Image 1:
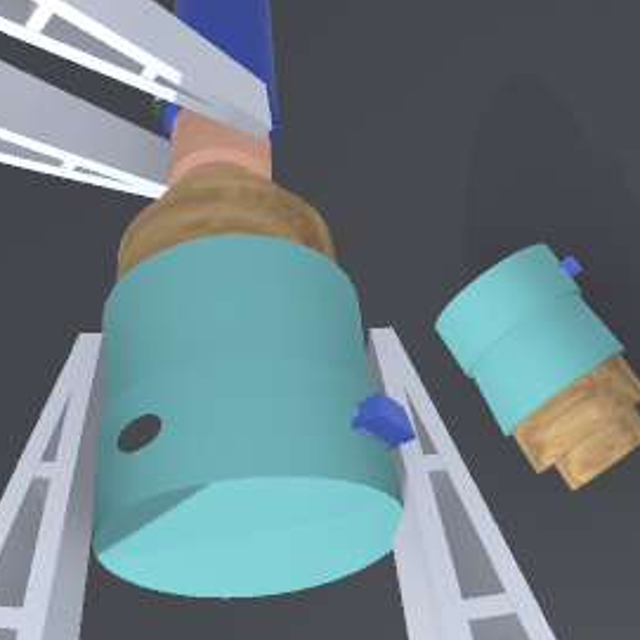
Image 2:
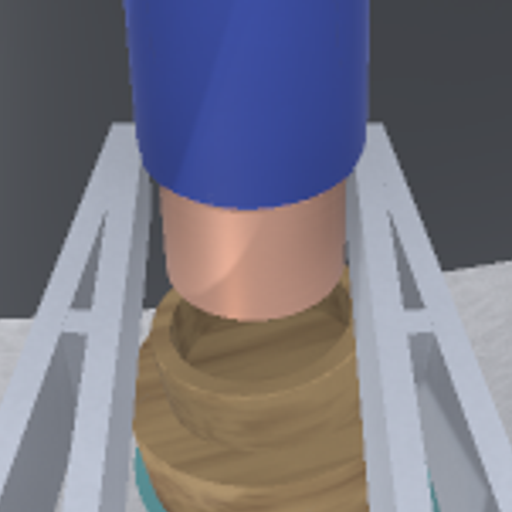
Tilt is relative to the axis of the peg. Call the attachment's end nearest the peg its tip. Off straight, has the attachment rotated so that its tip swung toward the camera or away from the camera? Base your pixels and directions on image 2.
Away from the camera

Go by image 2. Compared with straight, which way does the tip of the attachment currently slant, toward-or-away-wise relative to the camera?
Away from the camera

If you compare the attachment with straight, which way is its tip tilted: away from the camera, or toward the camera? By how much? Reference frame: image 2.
Away from the camera, 2 degrees

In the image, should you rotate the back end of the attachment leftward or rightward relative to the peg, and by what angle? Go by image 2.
Leftward, 8°
